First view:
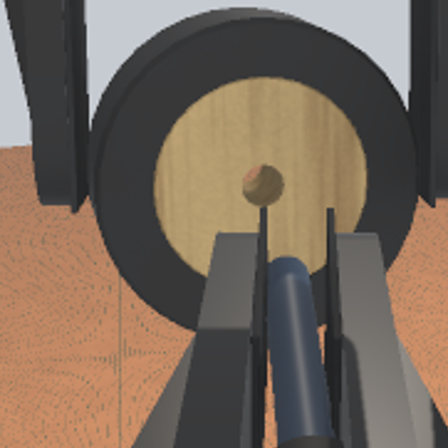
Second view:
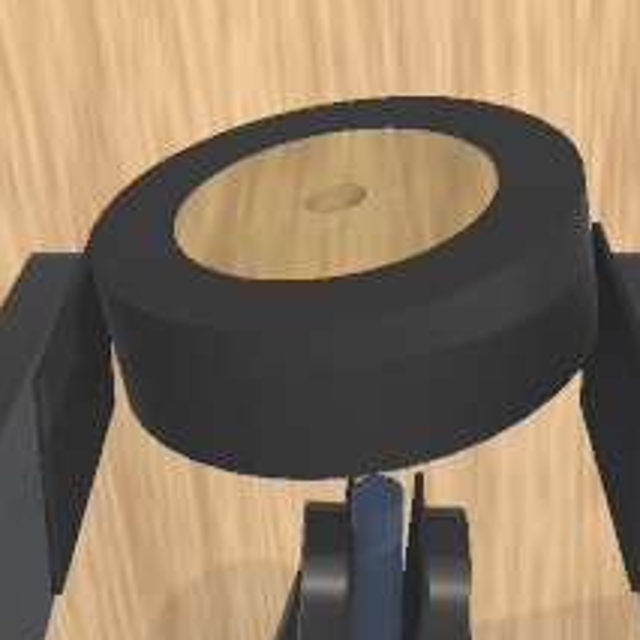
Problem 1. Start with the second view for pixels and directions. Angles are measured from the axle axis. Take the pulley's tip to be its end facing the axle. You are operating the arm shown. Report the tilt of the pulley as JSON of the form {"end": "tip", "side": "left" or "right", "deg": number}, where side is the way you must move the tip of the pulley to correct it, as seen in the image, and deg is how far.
{"end": "tip", "side": "left", "deg": 10}

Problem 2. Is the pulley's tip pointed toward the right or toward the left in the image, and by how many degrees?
Toward the right, 10°

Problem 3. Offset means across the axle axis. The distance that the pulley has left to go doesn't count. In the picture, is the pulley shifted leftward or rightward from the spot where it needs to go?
It's shifted leftward.

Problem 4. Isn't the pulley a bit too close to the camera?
Yes

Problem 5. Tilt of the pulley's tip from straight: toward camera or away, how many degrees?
Toward, 8°

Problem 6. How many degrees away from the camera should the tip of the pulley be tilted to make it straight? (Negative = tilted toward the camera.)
8°
